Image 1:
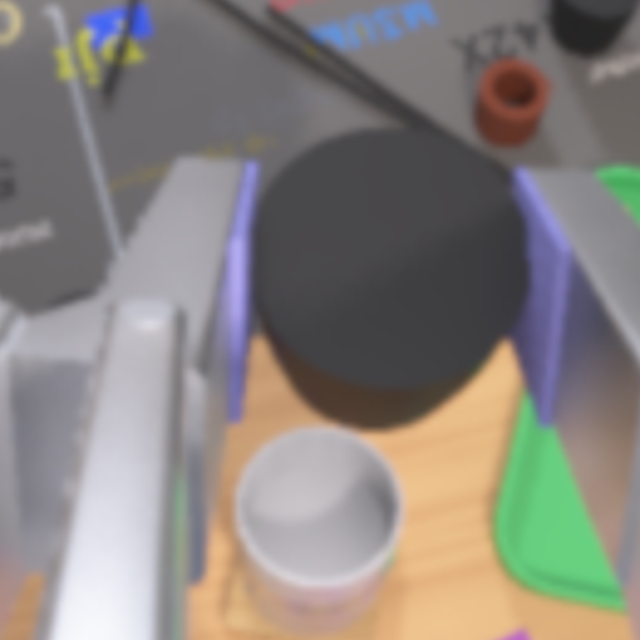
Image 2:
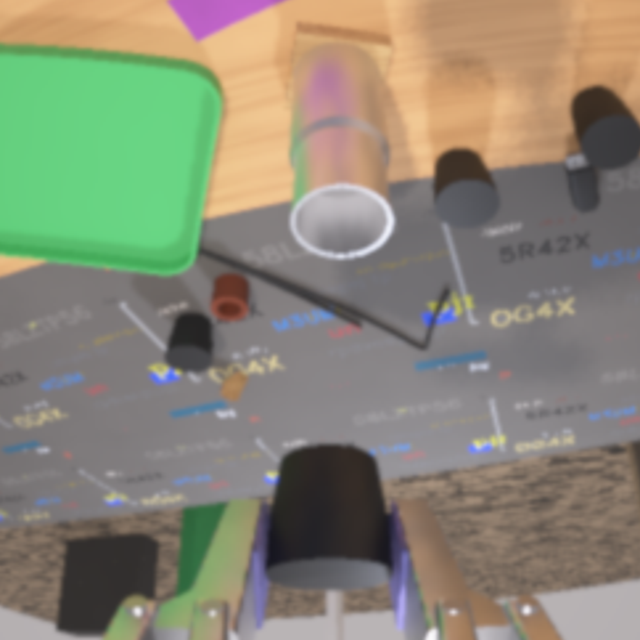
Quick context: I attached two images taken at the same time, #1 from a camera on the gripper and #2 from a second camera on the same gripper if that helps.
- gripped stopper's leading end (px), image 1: [373, 341]
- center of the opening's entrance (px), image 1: [320, 505]
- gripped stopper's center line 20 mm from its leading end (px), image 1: [384, 289]
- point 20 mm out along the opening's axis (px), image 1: [322, 485]
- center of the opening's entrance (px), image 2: [341, 222]
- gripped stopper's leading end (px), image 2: [328, 465]
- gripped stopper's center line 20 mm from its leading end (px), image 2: [328, 533]
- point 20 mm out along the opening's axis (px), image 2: [343, 264]
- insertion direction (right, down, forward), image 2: [0.00, -0.89, 0.45]
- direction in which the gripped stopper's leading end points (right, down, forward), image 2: [0.00, -0.89, 0.45]
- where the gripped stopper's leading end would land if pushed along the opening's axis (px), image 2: [326, 235]
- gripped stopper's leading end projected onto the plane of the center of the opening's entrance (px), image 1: [345, 478]
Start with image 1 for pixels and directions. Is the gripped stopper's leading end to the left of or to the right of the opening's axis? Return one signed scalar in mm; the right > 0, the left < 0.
5.2
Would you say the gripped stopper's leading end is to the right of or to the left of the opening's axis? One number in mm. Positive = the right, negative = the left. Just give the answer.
5.2
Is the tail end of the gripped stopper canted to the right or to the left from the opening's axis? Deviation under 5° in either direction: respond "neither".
neither
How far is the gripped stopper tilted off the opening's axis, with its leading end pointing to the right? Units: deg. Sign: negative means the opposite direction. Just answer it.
0.0
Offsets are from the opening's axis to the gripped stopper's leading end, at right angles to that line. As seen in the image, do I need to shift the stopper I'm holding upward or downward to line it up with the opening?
downward
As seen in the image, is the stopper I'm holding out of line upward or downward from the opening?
upward
